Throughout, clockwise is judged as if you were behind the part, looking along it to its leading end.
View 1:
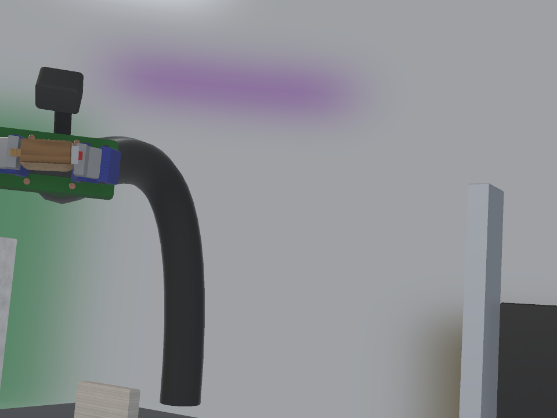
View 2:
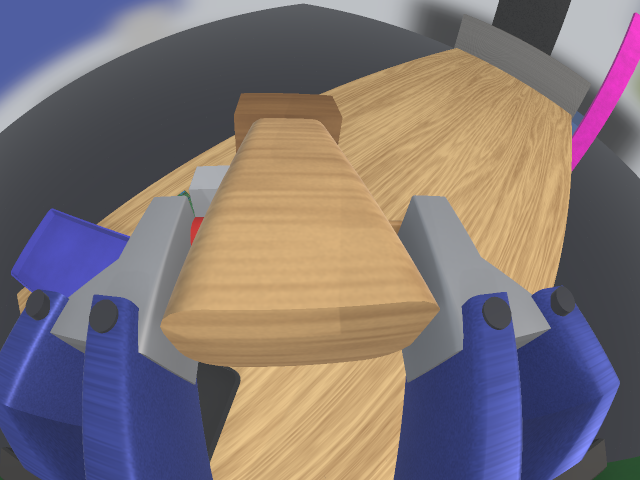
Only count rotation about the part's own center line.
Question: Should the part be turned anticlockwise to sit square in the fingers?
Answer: Yes
